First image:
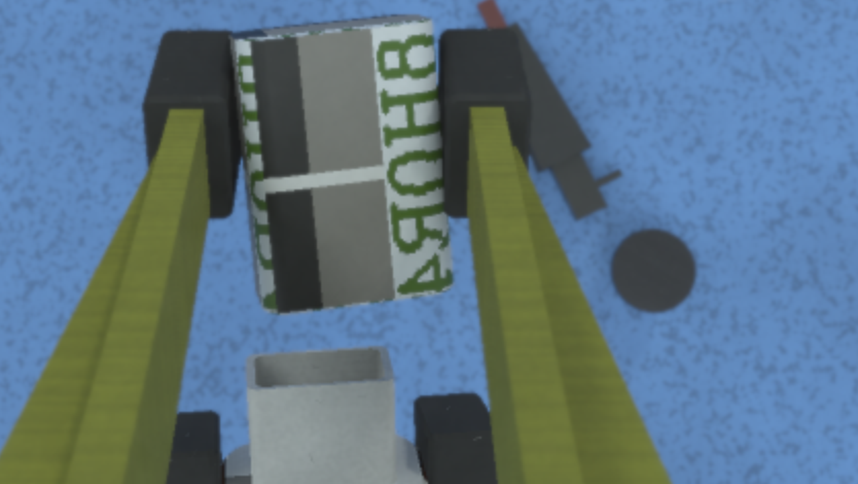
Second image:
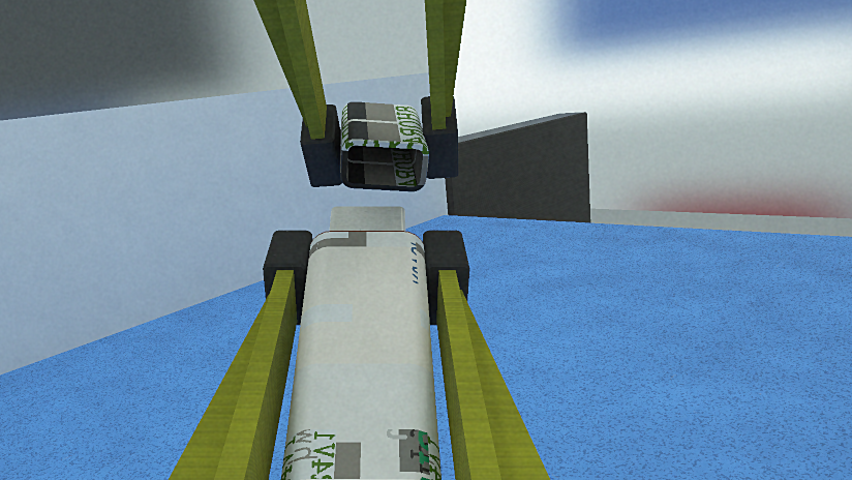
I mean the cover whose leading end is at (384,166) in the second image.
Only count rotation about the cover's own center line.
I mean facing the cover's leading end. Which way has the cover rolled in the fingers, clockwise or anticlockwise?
Clockwise
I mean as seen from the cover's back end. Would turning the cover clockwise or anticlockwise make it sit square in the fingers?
Clockwise
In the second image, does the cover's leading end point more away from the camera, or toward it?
Toward
